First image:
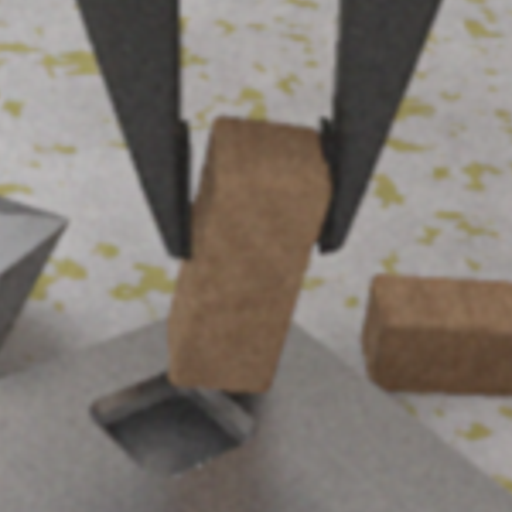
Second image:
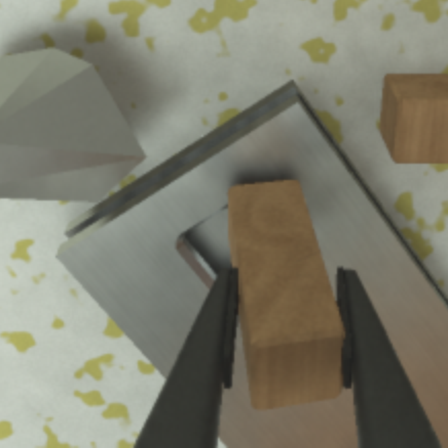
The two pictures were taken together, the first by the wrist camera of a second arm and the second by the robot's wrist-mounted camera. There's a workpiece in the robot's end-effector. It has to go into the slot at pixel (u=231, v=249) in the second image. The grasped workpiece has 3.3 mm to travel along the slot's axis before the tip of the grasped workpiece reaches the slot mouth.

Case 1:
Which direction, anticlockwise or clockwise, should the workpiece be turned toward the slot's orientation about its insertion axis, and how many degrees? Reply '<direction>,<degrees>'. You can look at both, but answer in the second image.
anticlockwise,33
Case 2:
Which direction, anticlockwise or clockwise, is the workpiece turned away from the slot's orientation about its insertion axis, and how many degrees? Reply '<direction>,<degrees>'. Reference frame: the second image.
clockwise,33
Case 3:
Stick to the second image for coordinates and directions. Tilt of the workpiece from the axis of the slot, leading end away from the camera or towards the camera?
towards
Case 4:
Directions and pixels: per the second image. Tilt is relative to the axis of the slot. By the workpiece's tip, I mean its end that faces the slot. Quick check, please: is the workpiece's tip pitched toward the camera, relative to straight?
Yes
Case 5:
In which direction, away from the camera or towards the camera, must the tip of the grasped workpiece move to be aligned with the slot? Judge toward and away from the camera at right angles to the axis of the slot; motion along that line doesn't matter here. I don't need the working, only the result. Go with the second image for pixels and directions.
away
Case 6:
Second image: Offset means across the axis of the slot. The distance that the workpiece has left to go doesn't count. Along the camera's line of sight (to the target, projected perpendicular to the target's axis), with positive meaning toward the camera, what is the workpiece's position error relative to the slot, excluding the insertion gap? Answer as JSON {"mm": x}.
{"mm": 12.6}
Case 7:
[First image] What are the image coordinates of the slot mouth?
(173, 419)
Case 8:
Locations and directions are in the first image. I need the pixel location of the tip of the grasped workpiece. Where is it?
(217, 356)
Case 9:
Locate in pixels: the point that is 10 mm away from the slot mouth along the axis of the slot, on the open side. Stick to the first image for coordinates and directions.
(177, 372)
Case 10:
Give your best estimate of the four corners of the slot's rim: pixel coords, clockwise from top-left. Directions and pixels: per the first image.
(93, 408), (185, 370), (253, 431), (159, 474)
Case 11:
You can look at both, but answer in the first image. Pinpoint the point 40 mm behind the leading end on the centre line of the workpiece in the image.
(266, 172)
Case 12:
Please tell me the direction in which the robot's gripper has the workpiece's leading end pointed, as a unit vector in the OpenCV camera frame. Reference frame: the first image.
[-0.25, 0.77, 0.59]
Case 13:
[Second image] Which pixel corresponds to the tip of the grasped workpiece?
(263, 209)
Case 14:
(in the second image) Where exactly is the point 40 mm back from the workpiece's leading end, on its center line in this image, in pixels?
(294, 353)
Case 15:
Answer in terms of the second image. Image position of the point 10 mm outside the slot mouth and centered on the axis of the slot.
(231, 276)
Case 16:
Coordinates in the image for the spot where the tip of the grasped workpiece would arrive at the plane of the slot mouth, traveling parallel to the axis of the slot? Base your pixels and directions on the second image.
(262, 202)
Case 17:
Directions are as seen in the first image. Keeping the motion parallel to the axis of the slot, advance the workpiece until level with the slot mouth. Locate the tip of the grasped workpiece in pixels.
(215, 371)
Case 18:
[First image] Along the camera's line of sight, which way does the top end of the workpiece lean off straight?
Toward the camera
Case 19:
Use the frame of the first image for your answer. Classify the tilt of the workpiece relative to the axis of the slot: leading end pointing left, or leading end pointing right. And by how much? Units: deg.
left, 6°
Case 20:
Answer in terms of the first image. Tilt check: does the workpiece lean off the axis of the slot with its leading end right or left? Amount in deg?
left, 6°
